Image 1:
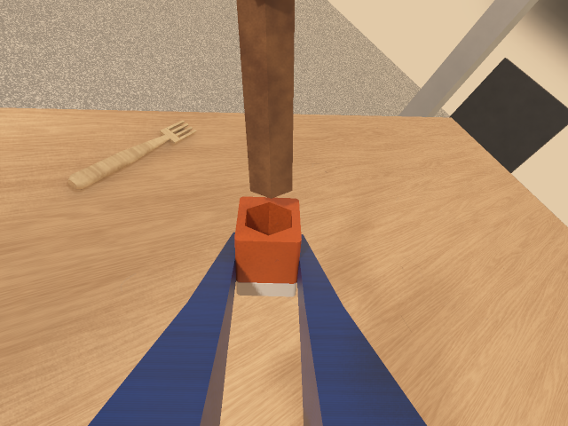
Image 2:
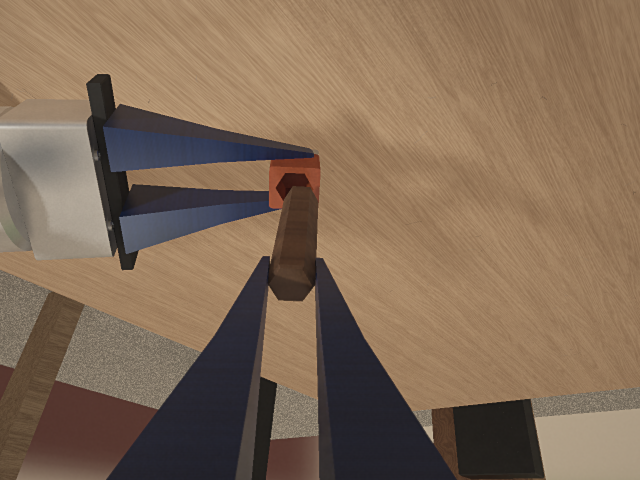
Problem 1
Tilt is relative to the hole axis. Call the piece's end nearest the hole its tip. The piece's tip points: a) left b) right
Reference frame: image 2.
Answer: b
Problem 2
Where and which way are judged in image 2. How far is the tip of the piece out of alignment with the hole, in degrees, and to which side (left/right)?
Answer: 3 degrees, right
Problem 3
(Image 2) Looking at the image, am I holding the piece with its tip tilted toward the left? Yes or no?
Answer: No
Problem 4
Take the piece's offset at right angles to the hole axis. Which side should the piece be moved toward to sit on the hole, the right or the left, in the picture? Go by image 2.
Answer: left
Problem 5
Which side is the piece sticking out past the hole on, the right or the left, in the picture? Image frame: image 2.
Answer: right
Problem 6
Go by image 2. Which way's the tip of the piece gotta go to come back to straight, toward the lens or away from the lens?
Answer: Toward
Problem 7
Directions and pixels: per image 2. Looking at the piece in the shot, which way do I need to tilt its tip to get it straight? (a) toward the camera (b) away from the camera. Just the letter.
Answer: a
